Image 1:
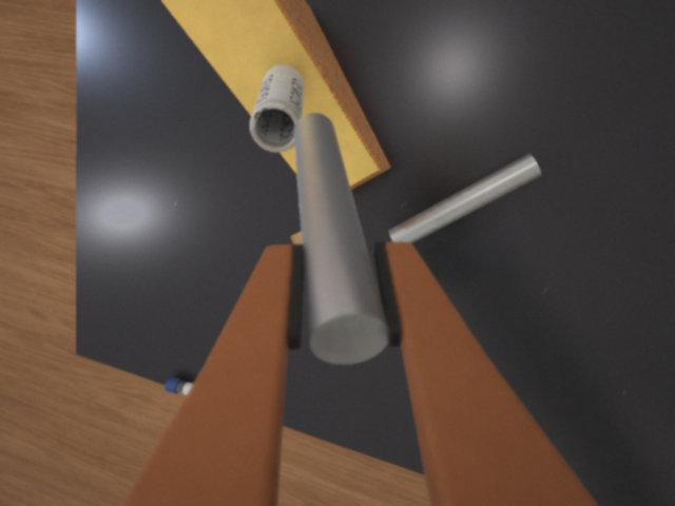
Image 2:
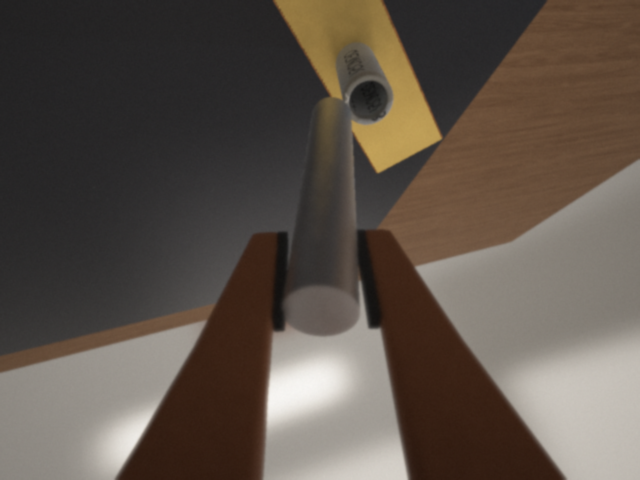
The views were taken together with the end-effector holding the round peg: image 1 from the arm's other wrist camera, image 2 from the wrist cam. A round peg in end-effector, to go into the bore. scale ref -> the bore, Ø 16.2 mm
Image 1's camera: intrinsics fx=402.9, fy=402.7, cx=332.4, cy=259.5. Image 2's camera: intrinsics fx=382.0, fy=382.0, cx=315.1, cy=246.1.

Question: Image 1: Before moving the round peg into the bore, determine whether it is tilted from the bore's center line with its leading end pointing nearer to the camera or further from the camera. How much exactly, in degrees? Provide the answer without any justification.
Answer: Further, 1°
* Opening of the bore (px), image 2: (368,101)
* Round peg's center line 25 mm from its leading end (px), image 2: (329,145)
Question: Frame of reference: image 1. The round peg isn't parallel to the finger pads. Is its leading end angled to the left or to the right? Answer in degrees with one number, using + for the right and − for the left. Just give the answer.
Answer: -5
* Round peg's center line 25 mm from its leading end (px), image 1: (319,163)
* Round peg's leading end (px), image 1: (314,133)
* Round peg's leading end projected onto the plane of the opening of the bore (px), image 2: (330,107)
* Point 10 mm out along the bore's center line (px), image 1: (273,139)
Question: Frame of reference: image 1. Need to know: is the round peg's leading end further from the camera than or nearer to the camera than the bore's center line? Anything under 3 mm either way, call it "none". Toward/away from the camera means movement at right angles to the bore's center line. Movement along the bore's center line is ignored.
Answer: Nearer
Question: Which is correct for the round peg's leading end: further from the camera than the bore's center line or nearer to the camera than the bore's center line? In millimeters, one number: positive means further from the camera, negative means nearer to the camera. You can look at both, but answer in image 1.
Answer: -5.1
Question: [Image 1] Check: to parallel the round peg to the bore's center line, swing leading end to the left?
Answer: No
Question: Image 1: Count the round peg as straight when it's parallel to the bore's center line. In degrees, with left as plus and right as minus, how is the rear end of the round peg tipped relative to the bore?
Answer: -4°
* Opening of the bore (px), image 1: (275,129)
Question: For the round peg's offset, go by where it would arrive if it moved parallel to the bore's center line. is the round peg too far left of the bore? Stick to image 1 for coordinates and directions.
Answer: no
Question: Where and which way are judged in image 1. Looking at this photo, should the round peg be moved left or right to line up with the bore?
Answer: It should be moved left.
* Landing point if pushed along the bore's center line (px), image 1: (314,122)
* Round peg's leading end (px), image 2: (331,117)
